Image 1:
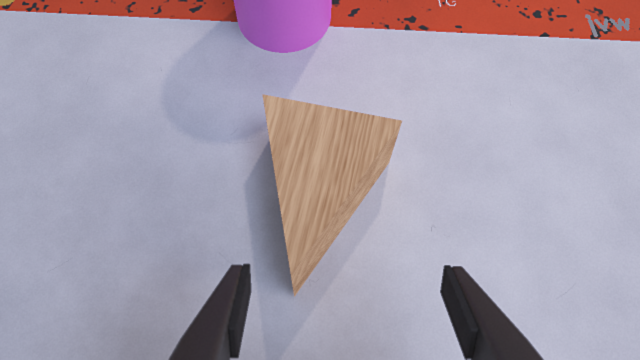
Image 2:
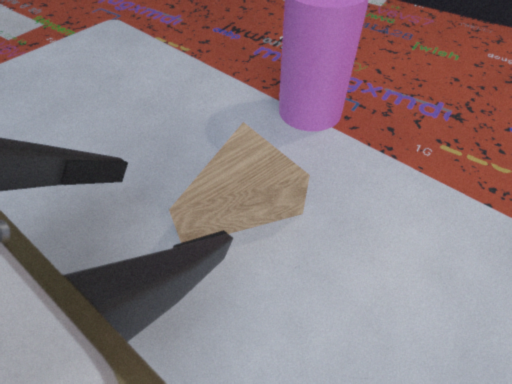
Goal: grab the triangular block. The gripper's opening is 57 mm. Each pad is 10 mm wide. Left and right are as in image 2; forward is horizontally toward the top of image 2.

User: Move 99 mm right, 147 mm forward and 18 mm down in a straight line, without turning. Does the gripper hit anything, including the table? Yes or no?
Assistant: Yes
